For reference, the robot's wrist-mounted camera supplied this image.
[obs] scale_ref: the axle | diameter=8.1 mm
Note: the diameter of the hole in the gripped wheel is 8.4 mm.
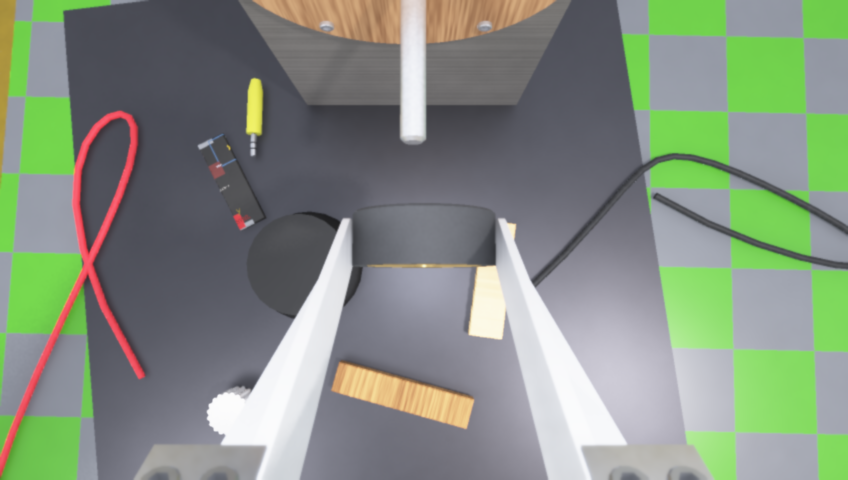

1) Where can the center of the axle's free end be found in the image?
[413, 142]
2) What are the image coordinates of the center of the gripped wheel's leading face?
[423, 213]
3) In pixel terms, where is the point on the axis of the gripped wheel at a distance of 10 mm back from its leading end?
[423, 243]
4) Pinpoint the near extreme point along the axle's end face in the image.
[413, 140]
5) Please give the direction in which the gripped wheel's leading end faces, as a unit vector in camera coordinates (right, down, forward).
[0.00, -1.00, 0.08]
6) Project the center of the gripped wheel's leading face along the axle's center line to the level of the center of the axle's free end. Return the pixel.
[423, 149]
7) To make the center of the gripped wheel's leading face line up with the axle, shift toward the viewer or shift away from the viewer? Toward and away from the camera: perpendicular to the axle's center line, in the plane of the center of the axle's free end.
Toward
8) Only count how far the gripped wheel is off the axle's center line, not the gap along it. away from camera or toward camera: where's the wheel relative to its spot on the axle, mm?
away from camera, 9.5 mm
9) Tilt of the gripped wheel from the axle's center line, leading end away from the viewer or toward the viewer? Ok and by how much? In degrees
0.0°
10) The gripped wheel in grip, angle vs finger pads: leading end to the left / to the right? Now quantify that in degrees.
0.0°
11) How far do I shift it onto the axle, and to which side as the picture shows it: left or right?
3.5 mm to the left
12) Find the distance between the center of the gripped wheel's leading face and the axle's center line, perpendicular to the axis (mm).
10.1
